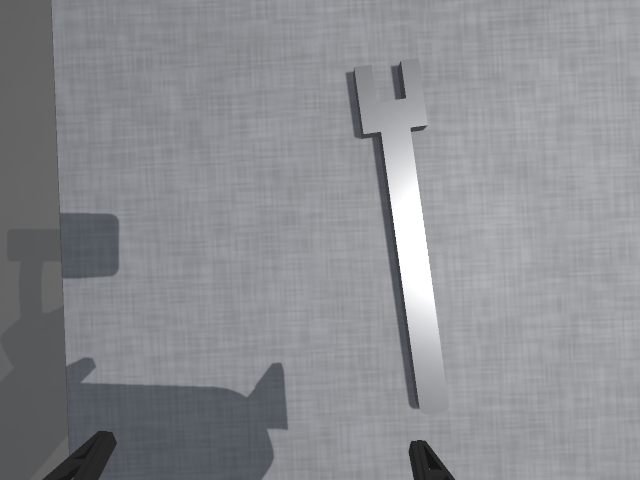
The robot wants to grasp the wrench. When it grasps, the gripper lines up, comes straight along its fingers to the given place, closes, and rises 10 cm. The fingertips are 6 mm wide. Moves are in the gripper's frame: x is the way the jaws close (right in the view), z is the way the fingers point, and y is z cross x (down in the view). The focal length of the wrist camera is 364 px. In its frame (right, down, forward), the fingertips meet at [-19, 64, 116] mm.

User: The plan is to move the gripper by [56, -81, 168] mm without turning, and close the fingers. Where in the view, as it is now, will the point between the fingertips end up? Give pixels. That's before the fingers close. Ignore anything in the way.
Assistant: [389, 95]

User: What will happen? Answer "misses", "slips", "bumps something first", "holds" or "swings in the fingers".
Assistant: swings in the fingers
